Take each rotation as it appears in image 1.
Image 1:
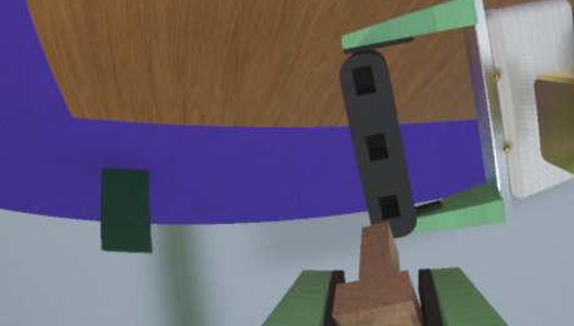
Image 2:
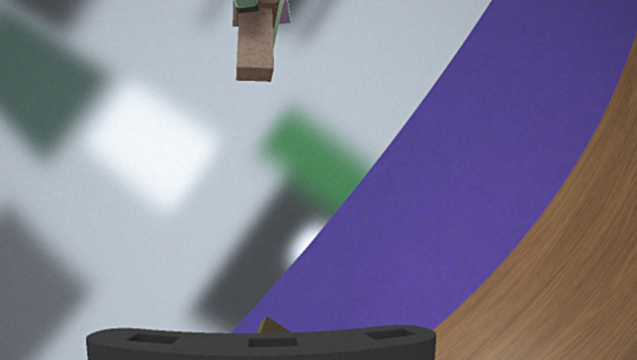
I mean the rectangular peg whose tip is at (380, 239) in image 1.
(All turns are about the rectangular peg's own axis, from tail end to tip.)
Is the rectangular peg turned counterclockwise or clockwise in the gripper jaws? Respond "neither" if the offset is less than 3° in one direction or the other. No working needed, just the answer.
Counterclockwise
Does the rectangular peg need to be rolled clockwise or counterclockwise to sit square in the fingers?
Clockwise
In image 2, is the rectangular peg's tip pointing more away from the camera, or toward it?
Toward
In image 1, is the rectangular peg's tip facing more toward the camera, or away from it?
Away
